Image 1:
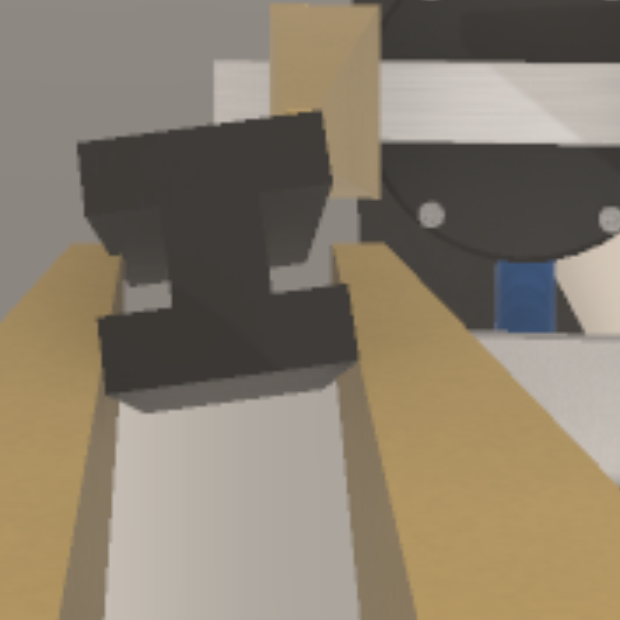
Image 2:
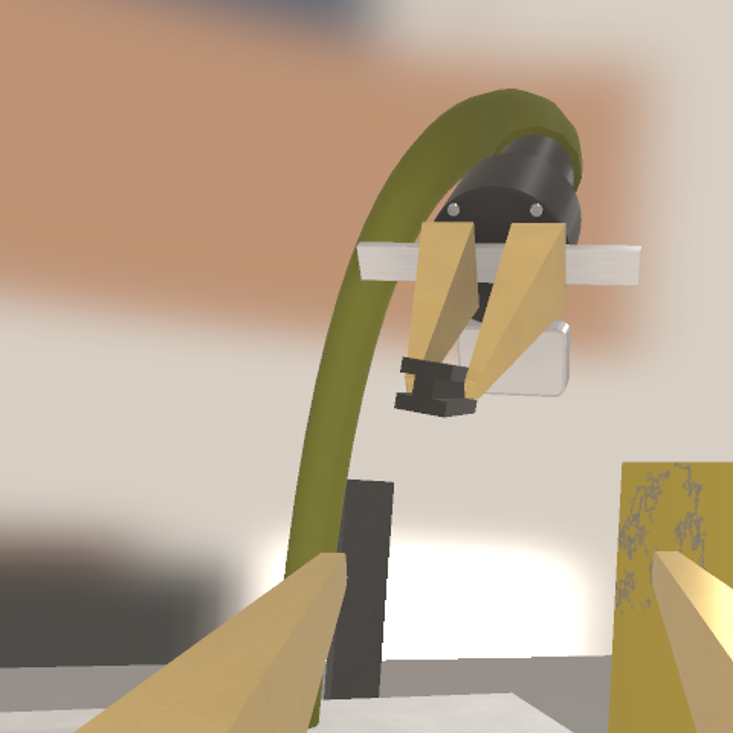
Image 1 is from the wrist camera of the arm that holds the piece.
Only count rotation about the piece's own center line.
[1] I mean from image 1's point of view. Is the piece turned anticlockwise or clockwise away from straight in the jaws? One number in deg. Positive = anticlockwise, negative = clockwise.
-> 7
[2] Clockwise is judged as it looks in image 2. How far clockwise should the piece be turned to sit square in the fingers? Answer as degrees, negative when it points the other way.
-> -7
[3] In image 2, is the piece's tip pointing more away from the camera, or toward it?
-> Toward
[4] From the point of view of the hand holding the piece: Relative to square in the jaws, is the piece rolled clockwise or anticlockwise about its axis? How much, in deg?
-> Anticlockwise, 7°
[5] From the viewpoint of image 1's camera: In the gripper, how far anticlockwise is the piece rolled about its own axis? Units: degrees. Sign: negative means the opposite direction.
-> 7
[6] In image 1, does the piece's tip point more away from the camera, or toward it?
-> Away
